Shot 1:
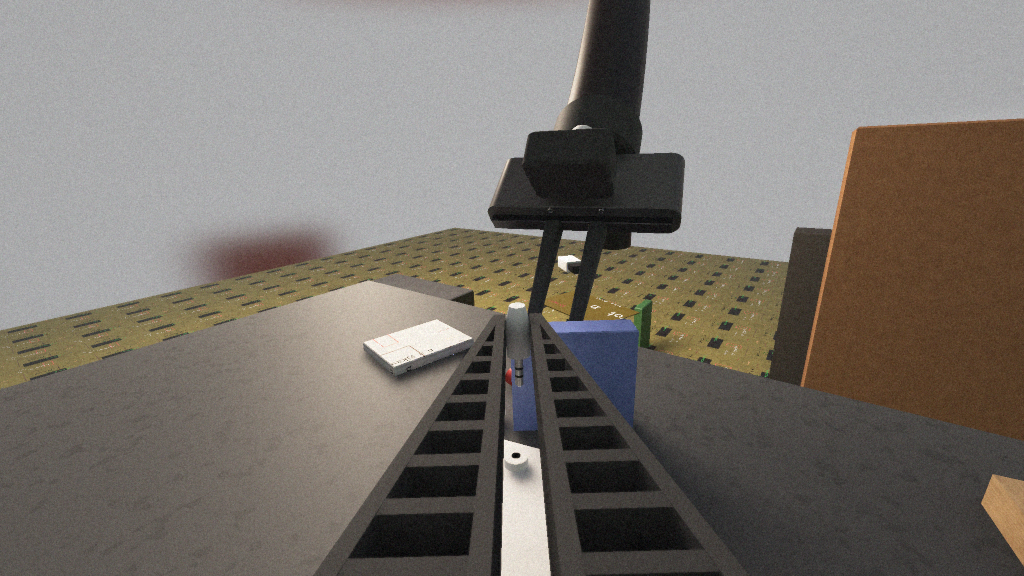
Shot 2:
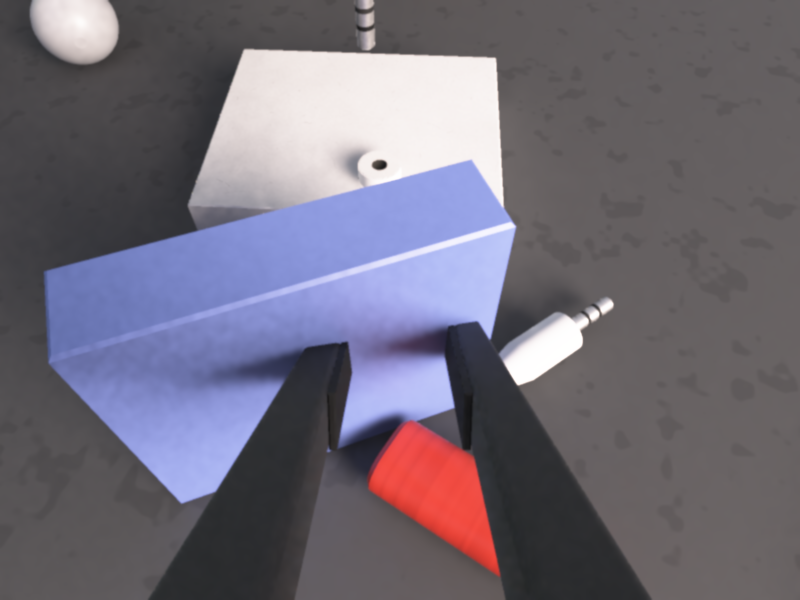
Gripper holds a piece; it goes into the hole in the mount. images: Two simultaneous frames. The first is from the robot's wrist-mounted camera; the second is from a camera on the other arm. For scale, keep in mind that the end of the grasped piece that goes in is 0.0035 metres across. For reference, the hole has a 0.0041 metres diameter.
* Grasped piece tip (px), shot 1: [519, 384]
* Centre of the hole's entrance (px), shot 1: [516, 455]
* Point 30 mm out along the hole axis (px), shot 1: [513, 395]
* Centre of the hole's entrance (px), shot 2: [379, 164]
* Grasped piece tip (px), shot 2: [366, 46]
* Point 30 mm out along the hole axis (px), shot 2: [375, 54]
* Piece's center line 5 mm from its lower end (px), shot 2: [364, 22]
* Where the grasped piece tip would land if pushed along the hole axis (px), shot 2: [372, 172]
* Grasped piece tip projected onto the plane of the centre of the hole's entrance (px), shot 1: [521, 452]
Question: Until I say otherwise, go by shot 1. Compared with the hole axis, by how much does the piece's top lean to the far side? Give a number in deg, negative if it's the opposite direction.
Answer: 0.0
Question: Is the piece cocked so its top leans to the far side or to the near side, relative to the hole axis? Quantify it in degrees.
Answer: 0.0°
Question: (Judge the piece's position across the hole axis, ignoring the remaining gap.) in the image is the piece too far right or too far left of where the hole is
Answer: too far right
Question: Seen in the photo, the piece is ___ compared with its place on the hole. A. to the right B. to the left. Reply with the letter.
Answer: A
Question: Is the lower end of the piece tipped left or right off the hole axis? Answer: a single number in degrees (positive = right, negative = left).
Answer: 0.0
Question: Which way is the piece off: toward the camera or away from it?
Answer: Away from the camera, 1.9 mm.
